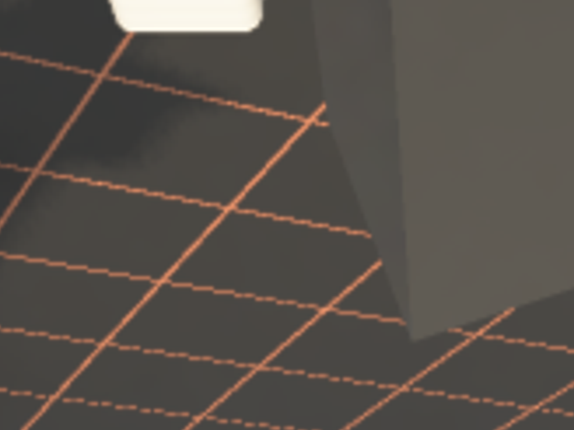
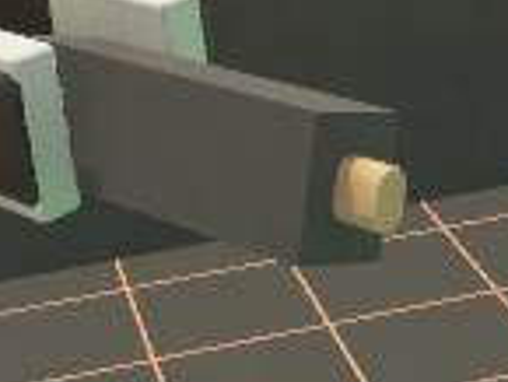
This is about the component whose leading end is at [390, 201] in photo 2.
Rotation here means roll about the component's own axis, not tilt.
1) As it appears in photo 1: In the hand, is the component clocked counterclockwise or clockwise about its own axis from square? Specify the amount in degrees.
counterclockwise, 20 deg
